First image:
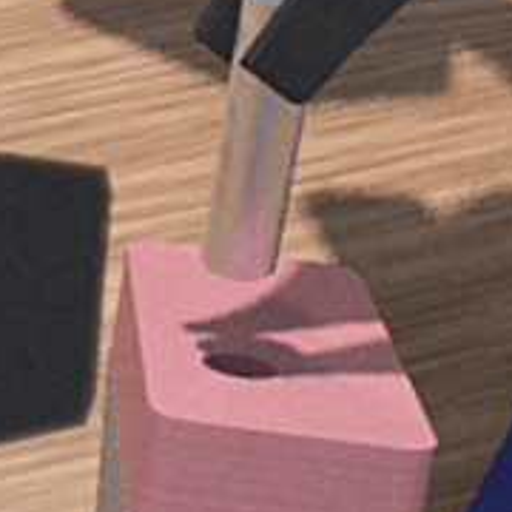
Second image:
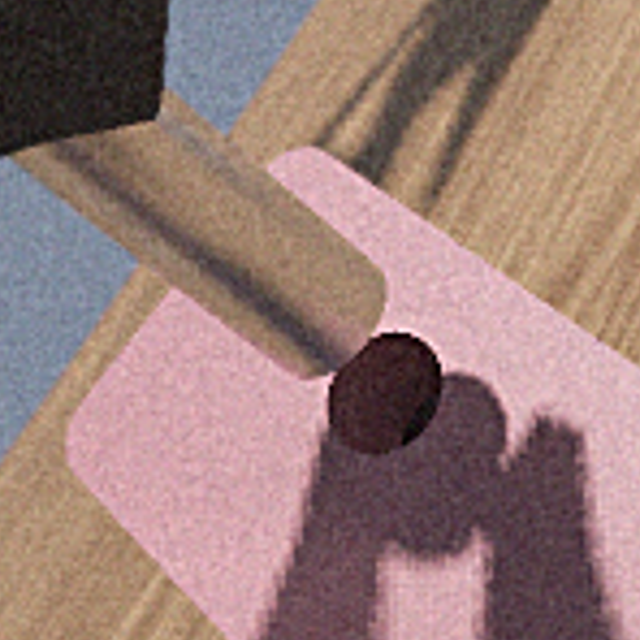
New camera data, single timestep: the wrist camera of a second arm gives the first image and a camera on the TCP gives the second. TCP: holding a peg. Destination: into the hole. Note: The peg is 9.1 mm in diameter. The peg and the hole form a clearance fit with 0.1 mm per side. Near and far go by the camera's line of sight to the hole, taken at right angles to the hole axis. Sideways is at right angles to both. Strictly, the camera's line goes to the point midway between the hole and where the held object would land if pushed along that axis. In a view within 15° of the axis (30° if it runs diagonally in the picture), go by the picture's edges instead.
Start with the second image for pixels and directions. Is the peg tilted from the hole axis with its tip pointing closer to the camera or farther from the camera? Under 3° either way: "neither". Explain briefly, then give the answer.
If it were straight, the peg would be seen about 37° from end-on
It's seen about 55° from end-on
Its tail end leans 55 - 37 = 18° farther from the camera, so its tip points closer to the camera
Final answer: closer
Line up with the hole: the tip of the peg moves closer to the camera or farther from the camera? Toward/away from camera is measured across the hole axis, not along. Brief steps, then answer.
The second image: tip at (331,318), hole at (383,392)
The first image: tip at (238,260), hole at (240,366)
Let g be the gap along the axis, d the offset away from the second image's camera, and s the offset downward in the second image
s ≈ -2.0 mm
In the second image it looks 5.5 mm out along the axis: 0.56 g + 0.83 d + 0.01 s = 5.5
In the first image it looks 12.3 mm out along the axis: 0.96 g - 0.29 d + 0.05 s = 12.3
Solving: g = 12.4 mm, d = -1.7 mm
Final answer: farther
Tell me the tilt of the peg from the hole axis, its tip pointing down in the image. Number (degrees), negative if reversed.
2
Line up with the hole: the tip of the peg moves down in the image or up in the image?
down
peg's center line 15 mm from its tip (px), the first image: (257,151)
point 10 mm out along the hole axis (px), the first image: (254,286)
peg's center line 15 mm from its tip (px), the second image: (171,189)
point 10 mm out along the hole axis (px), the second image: (313,344)
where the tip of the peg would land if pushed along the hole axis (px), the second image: (417,381)
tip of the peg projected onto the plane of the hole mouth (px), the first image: (221,359)
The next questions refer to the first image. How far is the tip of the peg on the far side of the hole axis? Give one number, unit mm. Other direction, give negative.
1.4
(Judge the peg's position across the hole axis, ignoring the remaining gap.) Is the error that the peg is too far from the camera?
Yes
